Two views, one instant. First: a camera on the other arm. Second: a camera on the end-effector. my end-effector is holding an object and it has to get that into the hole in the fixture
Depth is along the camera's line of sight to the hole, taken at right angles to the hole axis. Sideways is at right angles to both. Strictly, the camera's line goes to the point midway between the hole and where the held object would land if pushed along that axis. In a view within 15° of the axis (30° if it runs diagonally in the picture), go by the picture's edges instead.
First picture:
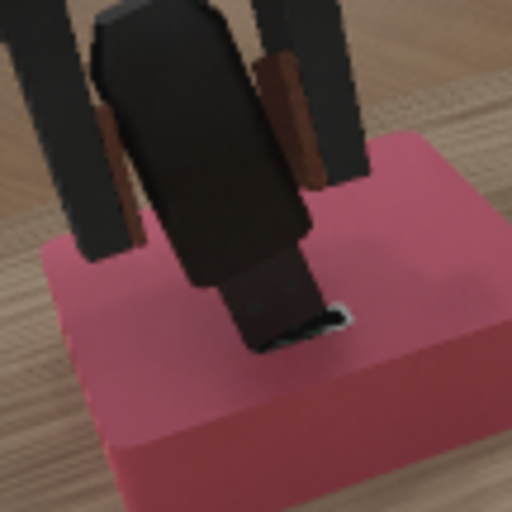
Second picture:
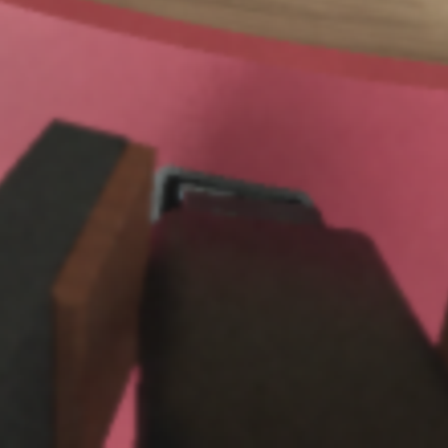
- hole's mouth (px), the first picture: [299, 329]
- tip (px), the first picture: [285, 325]
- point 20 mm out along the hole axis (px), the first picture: [269, 194]
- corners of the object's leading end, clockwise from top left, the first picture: [241, 339], [320, 297], [329, 310], [249, 353]
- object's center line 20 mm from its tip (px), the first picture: [226, 199]
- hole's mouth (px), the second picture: [230, 212]
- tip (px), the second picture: [248, 219]
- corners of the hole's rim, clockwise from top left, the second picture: [165, 172], [304, 199], [296, 249], [157, 221]
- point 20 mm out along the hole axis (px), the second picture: [194, 287]
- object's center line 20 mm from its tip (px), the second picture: [270, 311]
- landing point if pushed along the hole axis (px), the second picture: [249, 215]
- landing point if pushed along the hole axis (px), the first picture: [287, 333]

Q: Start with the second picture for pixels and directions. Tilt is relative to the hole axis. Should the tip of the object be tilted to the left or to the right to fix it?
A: The tip should be tilted to the right.

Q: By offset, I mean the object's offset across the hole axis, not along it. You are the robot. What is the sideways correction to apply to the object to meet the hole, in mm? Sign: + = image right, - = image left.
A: -1.7 mm

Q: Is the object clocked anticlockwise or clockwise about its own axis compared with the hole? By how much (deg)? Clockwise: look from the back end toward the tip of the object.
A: 0°
